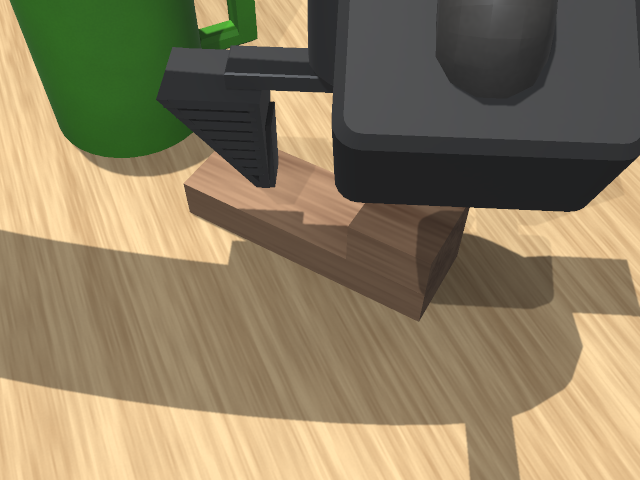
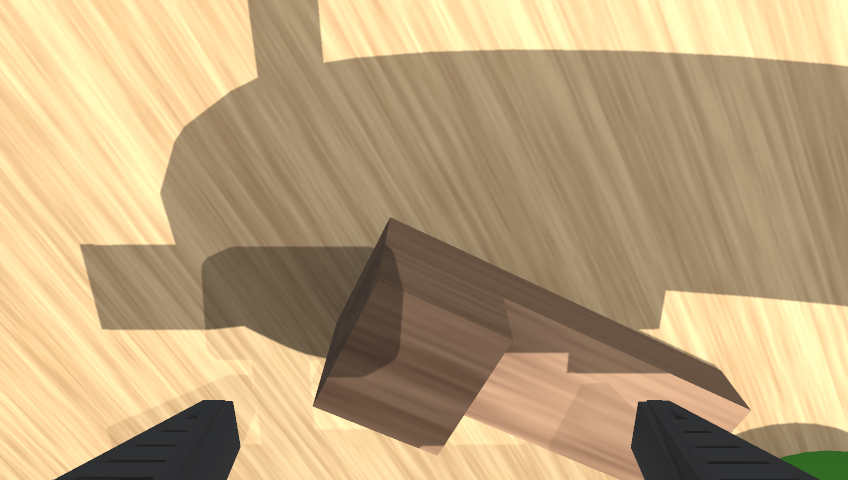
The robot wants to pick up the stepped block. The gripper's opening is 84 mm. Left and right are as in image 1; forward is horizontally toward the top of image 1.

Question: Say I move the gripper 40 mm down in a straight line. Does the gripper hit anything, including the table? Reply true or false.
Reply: true
